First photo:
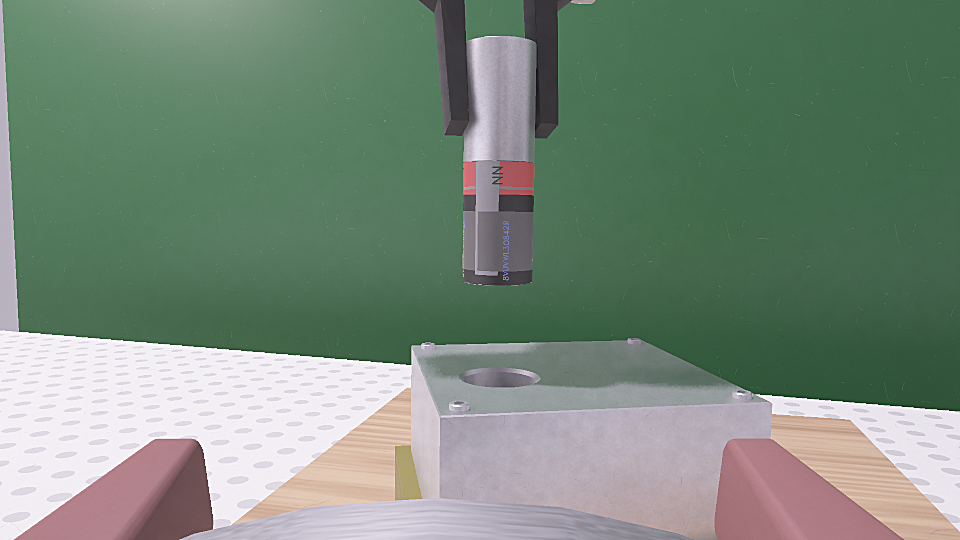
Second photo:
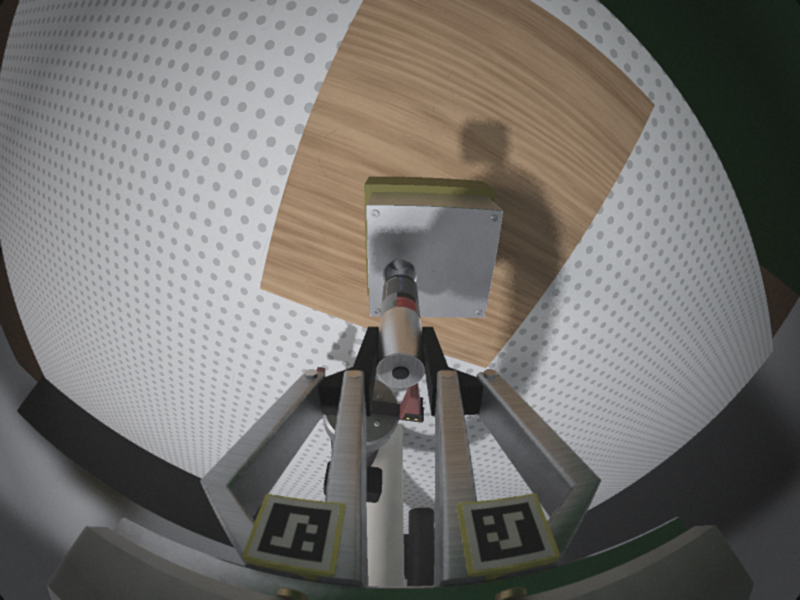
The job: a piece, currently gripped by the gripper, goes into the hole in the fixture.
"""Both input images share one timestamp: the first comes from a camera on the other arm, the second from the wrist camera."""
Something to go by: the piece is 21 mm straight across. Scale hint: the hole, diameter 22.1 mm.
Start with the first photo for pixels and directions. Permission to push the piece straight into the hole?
Not yet. Shift the piece 1 mm right and 5 mm closer to the camera. Then slide it straight in.
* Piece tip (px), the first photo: [497, 282]
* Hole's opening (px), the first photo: [499, 377]
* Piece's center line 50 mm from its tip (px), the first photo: [499, 113]
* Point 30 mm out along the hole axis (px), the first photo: [500, 276]
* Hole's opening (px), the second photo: [400, 275]
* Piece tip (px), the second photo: [400, 289]
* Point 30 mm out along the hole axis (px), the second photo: [400, 298]
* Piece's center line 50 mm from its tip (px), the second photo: [400, 342]
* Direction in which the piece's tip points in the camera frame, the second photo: [0.00, -0.53, 0.85]
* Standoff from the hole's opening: 28 mm
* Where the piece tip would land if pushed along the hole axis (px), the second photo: [400, 268]
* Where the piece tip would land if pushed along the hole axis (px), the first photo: [496, 373]
